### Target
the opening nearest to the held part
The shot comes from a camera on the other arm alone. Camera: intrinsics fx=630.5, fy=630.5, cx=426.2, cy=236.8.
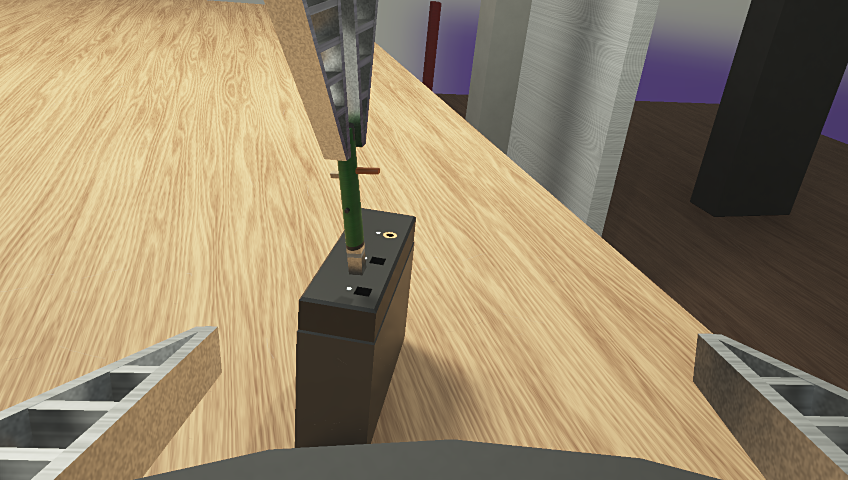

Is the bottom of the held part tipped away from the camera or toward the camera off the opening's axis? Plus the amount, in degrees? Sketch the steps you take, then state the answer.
Bottom at (357, 271)
30 mm back along its center line: (351, 208)
If it were straight, that would be at (361, 207)
The difference has a component of 0.6 px toward the camera
At about 0.97 px/mm, that's 0.6 / 0.97 = 0.6 mm
Its tail end leans asin(0.6 / 30) = 1° that way, so its bottom points away from the camera
So: 1 degree away

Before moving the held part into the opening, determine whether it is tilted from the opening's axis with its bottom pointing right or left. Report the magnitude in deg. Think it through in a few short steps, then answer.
Bottom at (357, 271)
30 mm back along its center line: (351, 208)
If it were straight, that would be at (361, 207)
The difference has a component of 10.0 px left
At about 2.45 px/mm, that's 10.0 / 2.45 = 4.1 mm
Its tail end leans asin(4.1 / 30) = 8° that way, so its bottom points right
So: 8 degrees right

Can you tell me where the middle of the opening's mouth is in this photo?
(362, 291)

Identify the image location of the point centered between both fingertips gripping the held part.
(345, 151)

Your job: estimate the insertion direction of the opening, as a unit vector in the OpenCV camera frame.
[-0.10, 0.90, 0.43]

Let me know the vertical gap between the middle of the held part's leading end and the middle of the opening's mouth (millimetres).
9.6

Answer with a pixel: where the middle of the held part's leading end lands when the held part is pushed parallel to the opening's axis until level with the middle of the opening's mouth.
(356, 290)
